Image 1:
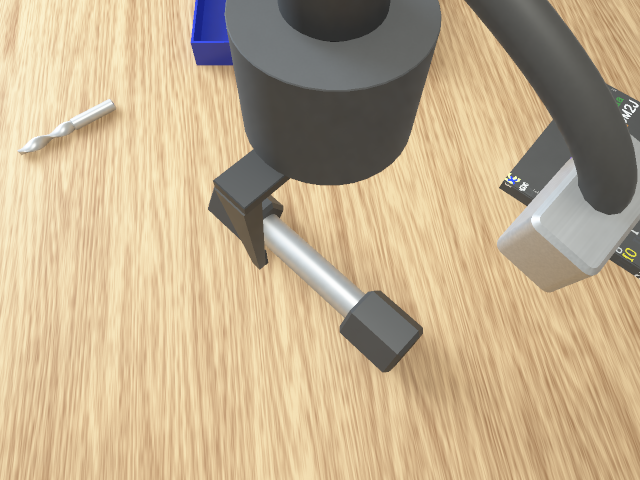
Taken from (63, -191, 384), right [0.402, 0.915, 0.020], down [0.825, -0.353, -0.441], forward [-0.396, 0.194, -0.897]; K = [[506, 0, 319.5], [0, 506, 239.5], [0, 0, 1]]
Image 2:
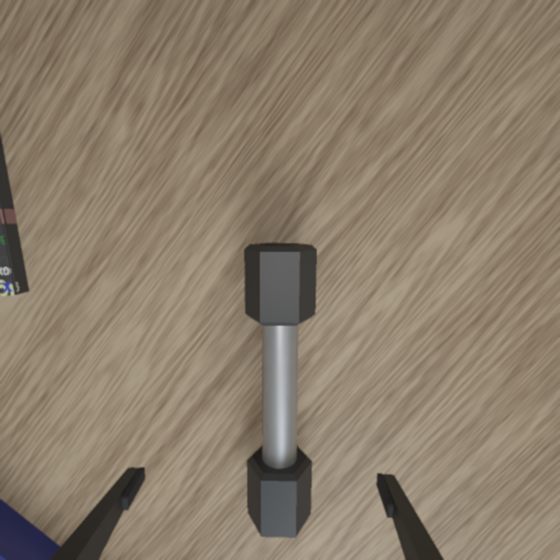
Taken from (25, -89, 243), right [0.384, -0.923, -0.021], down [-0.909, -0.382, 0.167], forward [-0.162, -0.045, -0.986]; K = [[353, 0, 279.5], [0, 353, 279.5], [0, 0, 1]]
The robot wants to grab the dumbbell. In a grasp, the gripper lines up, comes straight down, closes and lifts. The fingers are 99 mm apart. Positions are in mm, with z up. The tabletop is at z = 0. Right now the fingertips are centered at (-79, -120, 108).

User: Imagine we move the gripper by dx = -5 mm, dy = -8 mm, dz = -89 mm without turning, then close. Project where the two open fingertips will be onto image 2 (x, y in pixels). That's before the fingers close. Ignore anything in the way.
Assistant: (205, 391) and (350, 394)

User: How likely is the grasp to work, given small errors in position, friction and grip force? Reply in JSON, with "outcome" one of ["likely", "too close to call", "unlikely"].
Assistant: {"outcome": "likely"}
